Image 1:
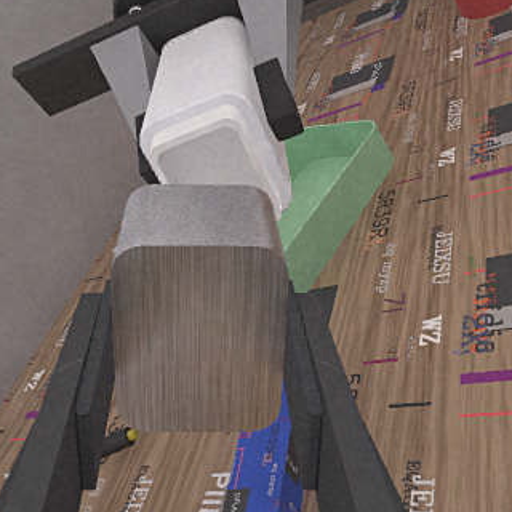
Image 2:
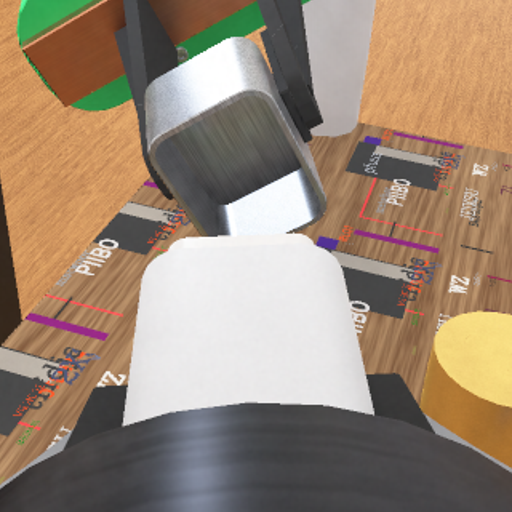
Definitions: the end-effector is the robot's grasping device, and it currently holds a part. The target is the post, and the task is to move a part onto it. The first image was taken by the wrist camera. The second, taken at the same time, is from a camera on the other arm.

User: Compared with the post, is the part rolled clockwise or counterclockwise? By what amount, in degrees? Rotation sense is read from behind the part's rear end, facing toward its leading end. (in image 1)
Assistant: Clockwise, 25°
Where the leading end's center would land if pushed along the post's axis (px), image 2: (247, 291)
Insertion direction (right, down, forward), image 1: [0.04, -0.46, 0.89]
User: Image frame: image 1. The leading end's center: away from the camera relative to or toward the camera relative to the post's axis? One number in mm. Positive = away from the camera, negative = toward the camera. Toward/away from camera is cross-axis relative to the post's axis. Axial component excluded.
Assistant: -4.4
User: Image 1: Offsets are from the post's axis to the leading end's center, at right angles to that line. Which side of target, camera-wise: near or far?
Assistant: Near.
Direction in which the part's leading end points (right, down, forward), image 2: [0.13, 0.70, -0.71]
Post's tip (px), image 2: (244, 316)
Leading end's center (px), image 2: (241, 182)
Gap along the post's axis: 39.6 mm
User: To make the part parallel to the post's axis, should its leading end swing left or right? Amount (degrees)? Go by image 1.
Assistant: Right, 2°
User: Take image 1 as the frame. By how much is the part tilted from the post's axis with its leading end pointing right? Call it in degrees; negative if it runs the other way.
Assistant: -2
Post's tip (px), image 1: (216, 185)
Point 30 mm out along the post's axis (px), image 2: (240, 228)
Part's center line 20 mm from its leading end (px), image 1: (199, 329)
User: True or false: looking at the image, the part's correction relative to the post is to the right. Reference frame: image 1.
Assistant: True
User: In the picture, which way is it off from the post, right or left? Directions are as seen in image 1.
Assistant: left
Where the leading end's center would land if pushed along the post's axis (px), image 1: (205, 170)
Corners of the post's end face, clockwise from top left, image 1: (143, 150), (234, 113), (286, 219), (200, 250)
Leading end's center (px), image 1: (199, 268)
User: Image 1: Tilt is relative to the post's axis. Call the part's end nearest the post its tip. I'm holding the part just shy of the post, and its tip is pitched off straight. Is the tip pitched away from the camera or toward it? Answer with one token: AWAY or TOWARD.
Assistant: AWAY
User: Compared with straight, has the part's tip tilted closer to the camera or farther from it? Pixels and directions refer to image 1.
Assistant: Farther from the camera.
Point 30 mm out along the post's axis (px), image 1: (214, 257)
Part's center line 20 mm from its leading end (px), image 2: (231, 134)
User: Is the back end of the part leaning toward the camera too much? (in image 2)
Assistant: Yes
